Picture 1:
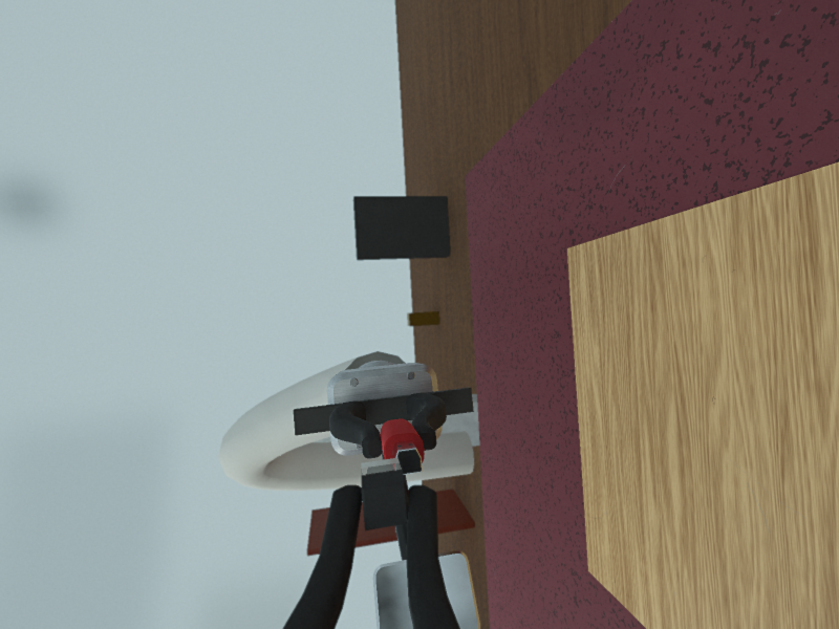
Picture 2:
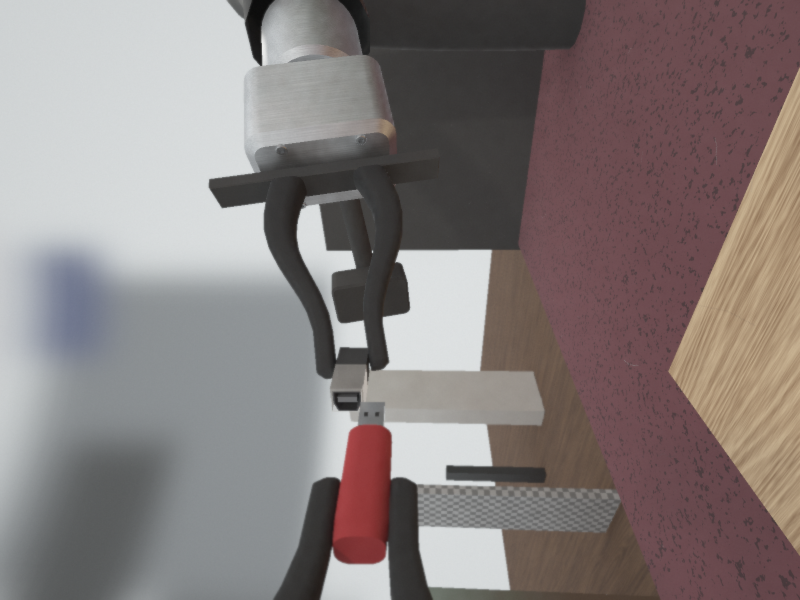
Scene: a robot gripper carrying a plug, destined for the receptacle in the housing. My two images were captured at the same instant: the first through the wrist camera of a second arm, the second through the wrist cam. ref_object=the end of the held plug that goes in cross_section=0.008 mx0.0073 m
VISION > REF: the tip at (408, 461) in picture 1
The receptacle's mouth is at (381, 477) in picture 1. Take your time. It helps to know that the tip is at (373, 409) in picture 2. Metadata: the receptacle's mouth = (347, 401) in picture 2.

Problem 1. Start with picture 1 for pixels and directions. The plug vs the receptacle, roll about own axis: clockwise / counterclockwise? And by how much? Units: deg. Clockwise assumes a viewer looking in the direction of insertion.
0°
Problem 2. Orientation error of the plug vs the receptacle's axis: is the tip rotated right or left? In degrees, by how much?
0°
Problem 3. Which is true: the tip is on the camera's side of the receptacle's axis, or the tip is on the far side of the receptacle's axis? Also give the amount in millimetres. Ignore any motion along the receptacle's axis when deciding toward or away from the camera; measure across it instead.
Camera's side, 1.7 mm
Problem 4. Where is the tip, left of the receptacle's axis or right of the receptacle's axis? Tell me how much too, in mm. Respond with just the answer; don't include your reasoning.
Right, 9.0 mm
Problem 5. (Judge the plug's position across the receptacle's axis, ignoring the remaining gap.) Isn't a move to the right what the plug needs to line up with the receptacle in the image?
No
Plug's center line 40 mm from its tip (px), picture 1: (397, 436)
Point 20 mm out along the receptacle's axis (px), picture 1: (378, 460)
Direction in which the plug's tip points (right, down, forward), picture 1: [0.15, -0.10, -0.98]
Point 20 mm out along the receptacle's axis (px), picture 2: (338, 450)
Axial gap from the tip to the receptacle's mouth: 0.6 mm
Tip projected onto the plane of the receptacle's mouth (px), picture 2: (373, 408)
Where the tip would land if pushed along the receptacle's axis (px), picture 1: (408, 462)
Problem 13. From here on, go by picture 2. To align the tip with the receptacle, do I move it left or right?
Left
